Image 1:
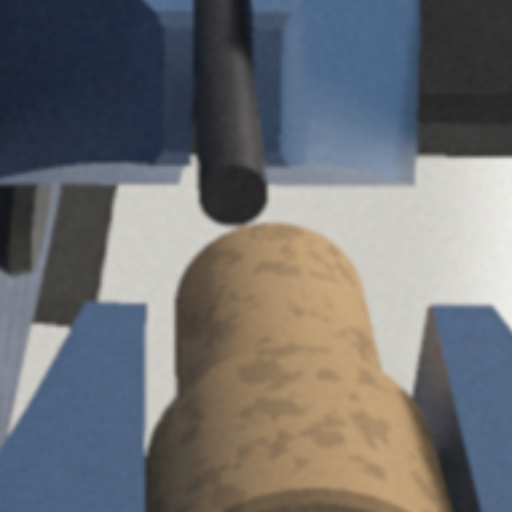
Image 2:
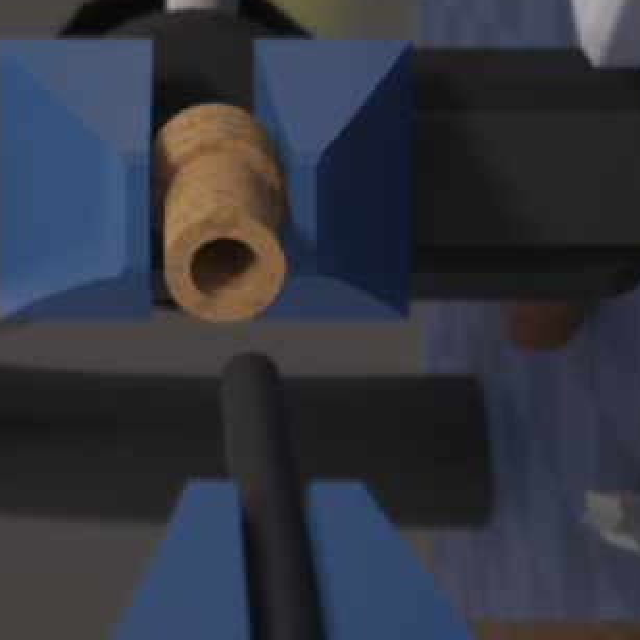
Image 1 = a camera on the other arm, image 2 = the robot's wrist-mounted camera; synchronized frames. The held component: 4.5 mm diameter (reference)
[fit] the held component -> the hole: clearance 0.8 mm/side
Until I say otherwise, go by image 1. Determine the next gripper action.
Swing the held component's tail end 2° away from the camera, pivoting on its tip. Move the held component 1.4 mm right and 1.2 mm towards the camera. Then slide it straight in.
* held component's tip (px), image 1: [233, 196]
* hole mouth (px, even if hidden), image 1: [269, 307]
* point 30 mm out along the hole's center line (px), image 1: [241, 82]
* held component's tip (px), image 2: [250, 378]
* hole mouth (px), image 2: [224, 269]
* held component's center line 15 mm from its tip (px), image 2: [266, 499]
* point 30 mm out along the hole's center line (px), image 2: [246, 486]
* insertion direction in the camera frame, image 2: [0.01, -0.36, 0.93]
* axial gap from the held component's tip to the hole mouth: 15.3 mm
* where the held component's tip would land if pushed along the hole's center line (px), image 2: [238, 282]
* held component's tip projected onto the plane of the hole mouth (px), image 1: [246, 329]
